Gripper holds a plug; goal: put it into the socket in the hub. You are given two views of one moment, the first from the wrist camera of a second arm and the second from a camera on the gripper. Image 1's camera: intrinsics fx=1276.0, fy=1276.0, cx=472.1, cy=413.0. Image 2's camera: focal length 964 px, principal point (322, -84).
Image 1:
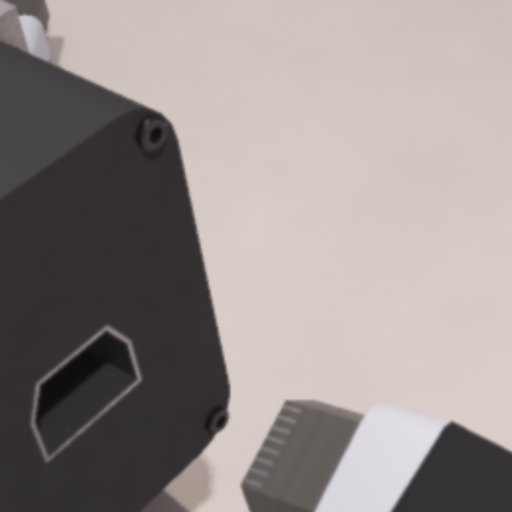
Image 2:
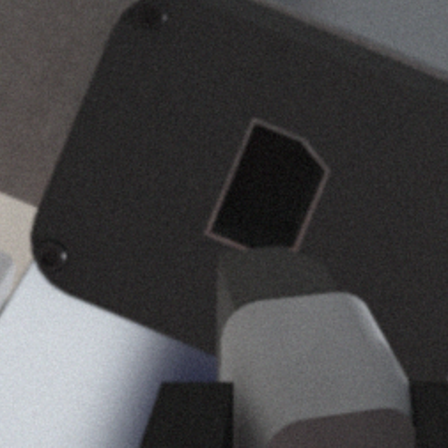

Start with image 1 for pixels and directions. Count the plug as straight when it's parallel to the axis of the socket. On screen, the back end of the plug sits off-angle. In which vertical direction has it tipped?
Up
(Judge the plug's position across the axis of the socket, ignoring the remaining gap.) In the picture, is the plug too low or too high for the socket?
It's too high in the picture.
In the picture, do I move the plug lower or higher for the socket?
Move it lower in the picture.
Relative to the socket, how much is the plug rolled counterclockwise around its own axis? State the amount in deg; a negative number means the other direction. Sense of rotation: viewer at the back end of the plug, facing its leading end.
+23
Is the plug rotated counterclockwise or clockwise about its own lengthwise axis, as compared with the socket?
counterclockwise
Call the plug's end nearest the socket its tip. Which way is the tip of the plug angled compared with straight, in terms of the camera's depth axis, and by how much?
Away from the camera, 13°
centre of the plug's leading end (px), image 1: (287, 462)
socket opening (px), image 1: (84, 387)
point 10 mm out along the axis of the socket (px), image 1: (129, 413)
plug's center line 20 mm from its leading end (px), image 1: (390, 497)
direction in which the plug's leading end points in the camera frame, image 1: [-0.81, -0.23, 0.55]
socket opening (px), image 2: (271, 193)
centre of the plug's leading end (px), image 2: (270, 319)
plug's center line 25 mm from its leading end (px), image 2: (314, 438)
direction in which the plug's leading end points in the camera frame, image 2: [-0.24, -0.11, 0.96]
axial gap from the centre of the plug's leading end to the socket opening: 39.5 mm
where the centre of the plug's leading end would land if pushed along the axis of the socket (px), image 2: (282, 224)
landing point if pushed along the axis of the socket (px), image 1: (97, 355)
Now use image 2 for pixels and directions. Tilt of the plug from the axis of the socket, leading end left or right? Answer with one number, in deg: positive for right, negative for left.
-15
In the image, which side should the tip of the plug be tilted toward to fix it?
Right
